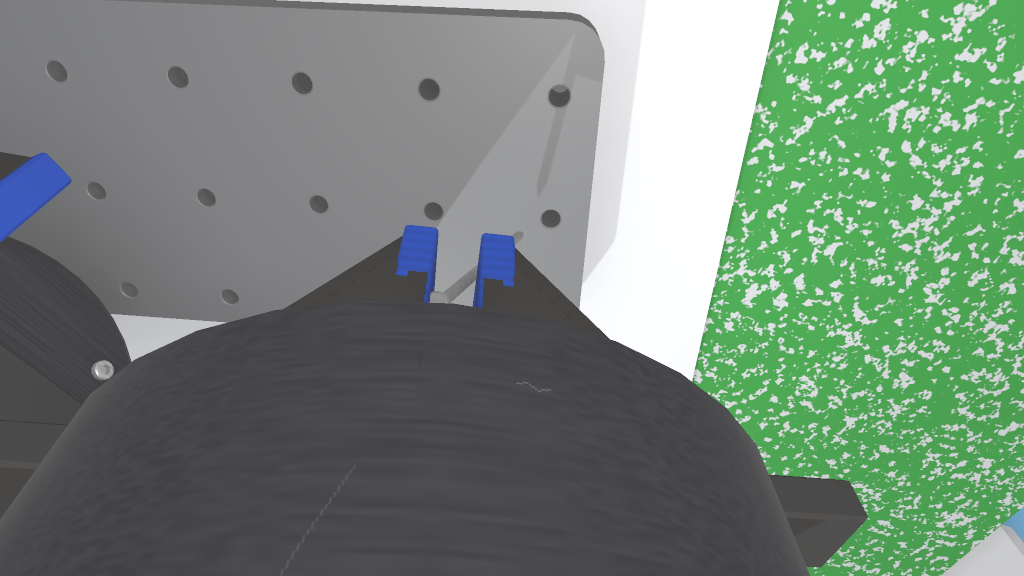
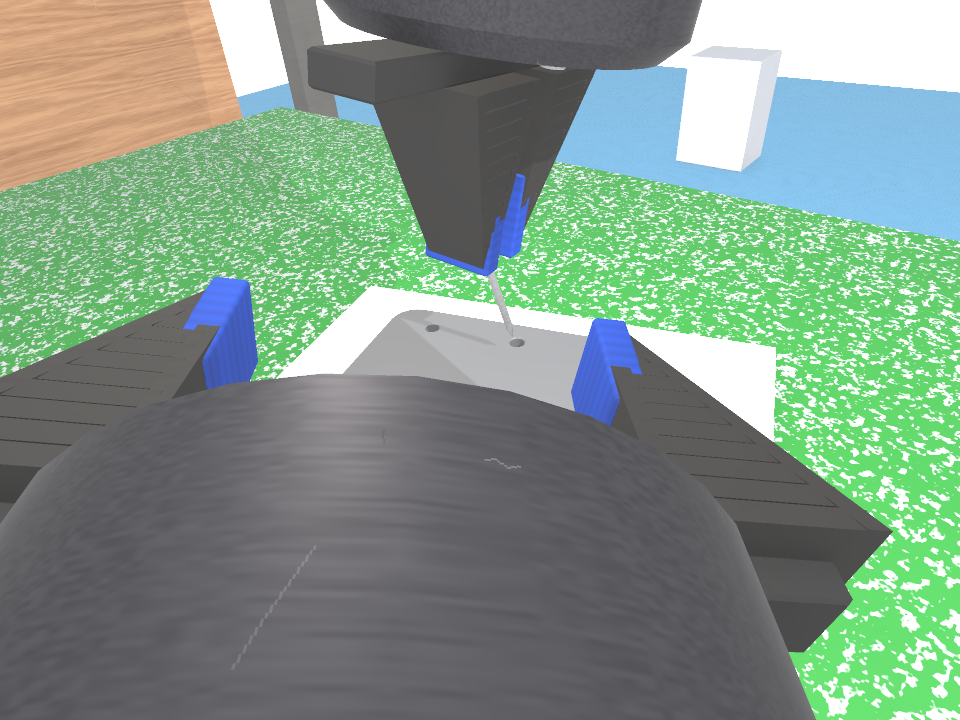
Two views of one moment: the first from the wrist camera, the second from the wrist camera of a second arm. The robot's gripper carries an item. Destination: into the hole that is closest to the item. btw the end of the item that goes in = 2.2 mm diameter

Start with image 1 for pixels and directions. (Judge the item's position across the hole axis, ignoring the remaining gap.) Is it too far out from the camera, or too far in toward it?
Too far out from the camera, 1 mm.
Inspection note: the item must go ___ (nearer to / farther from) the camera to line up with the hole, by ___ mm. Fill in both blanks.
Nearer to, 1 mm
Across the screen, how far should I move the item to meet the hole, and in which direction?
6 mm to the right
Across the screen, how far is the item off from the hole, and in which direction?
6 mm to the left
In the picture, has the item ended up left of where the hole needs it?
Yes
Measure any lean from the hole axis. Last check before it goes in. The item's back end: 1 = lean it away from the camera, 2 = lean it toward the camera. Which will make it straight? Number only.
1
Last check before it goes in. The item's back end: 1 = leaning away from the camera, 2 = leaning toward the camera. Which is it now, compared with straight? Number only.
2
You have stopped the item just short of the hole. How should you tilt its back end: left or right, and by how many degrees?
Right, 14°
